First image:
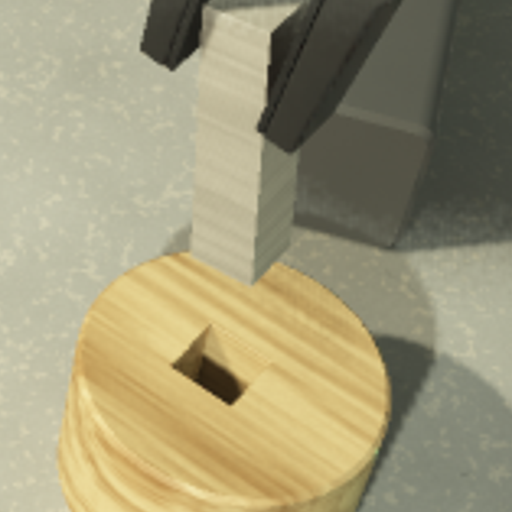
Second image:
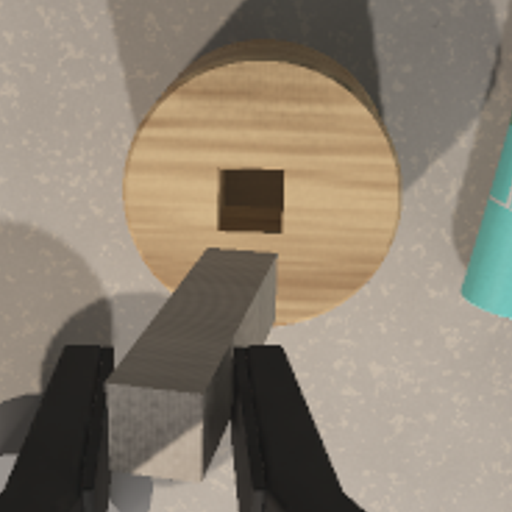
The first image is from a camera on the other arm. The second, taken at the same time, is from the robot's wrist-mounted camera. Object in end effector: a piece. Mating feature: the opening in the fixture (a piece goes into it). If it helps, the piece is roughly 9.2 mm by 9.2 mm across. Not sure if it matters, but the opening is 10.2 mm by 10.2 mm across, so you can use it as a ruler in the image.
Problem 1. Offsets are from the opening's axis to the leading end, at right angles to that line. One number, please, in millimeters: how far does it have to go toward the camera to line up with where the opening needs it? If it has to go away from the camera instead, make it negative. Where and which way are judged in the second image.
+3.7 mm

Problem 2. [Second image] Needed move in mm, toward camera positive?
3.7 mm

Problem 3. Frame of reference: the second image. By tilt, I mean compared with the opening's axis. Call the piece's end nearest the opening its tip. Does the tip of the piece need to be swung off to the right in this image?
No.
